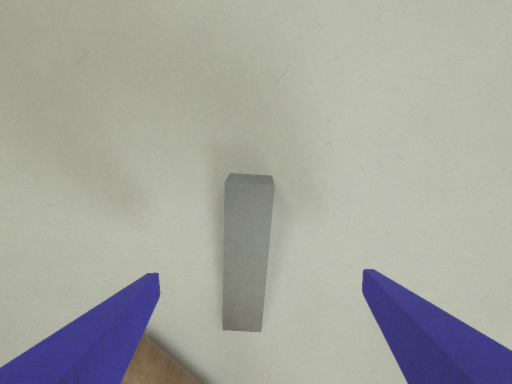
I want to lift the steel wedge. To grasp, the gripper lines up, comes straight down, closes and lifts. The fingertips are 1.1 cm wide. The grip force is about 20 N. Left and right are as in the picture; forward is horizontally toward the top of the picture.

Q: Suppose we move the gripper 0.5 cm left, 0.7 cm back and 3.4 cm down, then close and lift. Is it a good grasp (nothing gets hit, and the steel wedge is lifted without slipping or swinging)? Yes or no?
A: Yes
